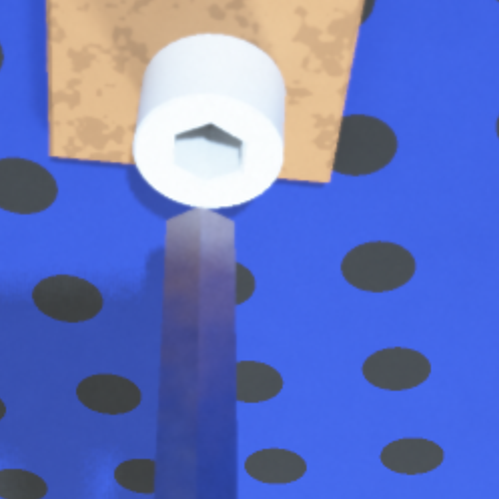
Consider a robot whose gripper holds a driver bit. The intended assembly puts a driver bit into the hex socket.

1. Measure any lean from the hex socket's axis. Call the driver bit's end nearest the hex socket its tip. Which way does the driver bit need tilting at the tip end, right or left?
Right
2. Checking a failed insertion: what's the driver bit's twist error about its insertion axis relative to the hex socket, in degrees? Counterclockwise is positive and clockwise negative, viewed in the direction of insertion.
3°
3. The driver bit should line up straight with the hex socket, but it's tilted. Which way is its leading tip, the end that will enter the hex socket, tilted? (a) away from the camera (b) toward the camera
a
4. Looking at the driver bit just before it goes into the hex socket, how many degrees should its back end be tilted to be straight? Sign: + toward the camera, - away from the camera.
-6°
